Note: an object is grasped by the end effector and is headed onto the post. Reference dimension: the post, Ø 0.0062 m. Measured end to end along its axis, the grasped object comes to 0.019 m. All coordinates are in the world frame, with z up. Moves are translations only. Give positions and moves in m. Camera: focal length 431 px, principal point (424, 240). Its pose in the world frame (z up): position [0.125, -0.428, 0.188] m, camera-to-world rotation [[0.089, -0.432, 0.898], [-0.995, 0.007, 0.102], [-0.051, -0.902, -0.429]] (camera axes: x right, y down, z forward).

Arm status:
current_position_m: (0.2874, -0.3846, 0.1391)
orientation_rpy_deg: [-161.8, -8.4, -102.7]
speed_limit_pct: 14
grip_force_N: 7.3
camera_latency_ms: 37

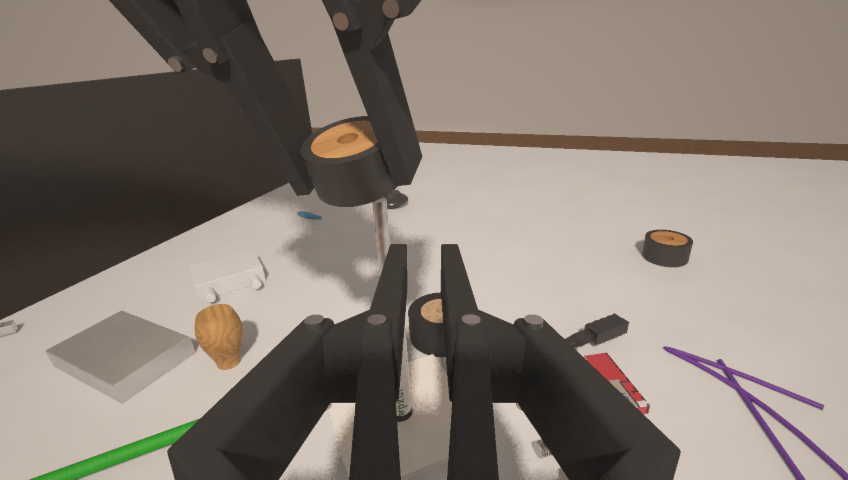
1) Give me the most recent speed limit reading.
14%
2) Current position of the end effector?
(0.2874, -0.3846, 0.1391)
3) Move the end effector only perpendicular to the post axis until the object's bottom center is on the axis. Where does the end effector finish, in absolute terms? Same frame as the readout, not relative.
(0.2915, -0.3902, 0.1391)
